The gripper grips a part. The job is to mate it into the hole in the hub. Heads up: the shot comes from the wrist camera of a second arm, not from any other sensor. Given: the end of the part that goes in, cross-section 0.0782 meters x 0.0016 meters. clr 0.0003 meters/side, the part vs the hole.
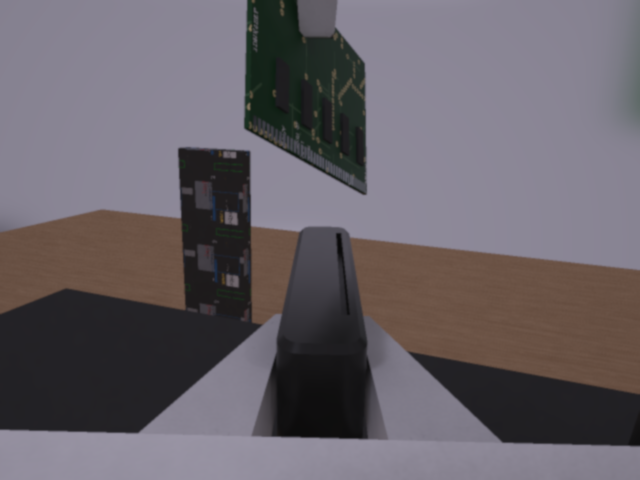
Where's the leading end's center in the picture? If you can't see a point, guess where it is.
(319, 169)
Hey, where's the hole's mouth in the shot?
(341, 264)
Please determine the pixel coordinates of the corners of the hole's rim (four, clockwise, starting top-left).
(335, 233), (341, 233), (349, 313), (341, 312)
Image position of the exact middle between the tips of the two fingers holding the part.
(318, 42)
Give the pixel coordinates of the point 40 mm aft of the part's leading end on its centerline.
(319, 51)
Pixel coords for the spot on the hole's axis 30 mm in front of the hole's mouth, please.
(344, 174)
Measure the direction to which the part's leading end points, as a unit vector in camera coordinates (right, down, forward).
[0.00, 0.99, -0.14]
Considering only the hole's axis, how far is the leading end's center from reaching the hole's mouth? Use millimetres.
31 mm
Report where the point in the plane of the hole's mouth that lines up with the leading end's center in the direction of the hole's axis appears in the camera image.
(317, 263)
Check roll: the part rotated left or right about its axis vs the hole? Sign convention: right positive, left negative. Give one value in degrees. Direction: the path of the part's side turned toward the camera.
-26
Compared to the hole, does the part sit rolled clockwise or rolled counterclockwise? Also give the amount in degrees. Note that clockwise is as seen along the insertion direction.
Clockwise, 26°
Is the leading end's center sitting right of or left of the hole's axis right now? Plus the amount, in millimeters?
Left, 8 mm
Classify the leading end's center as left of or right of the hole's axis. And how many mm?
Left, 8 mm
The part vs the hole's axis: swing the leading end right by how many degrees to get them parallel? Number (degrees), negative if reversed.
-2
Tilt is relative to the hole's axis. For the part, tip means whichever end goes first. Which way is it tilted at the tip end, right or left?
right
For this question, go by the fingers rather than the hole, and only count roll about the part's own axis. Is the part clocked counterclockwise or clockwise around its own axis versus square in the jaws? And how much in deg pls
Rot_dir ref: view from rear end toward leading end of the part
Clockwise, 26°
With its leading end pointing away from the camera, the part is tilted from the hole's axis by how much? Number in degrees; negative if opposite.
-24
